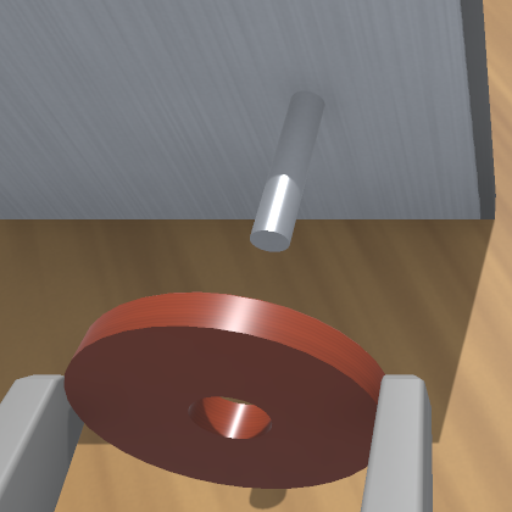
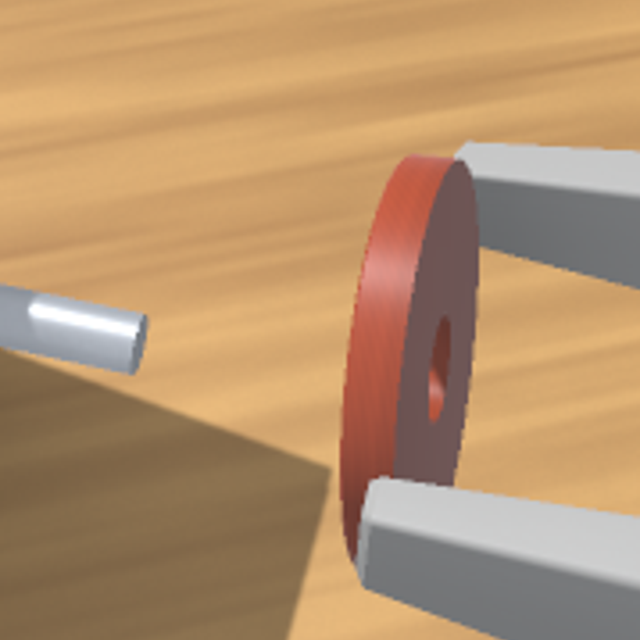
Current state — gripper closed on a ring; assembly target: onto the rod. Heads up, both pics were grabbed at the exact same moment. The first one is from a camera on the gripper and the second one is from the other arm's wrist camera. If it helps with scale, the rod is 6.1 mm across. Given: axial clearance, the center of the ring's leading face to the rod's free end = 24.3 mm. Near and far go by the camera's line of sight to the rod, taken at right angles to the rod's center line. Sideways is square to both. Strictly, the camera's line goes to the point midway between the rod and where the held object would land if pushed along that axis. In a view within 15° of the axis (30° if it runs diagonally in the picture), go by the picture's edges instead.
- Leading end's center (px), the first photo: [242, 384]
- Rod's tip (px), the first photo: [269, 241]
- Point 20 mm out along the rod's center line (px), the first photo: [236, 361]
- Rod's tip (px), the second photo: [139, 344]
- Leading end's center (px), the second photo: [389, 362]
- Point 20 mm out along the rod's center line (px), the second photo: [339, 387]
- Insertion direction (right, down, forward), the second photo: [-0.97, -0.18, 0.16]
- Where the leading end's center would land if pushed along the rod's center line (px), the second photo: [146, 311]
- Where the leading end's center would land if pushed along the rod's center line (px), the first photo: [282, 233]
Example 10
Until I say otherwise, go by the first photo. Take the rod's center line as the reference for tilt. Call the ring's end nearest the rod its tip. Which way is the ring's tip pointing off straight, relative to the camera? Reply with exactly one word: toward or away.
away
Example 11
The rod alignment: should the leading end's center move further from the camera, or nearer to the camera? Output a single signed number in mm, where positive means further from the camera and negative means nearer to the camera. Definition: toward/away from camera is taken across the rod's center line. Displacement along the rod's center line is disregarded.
+3.0
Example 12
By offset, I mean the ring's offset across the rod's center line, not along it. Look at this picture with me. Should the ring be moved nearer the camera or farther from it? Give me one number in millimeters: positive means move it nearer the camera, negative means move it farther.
-3.0 mm
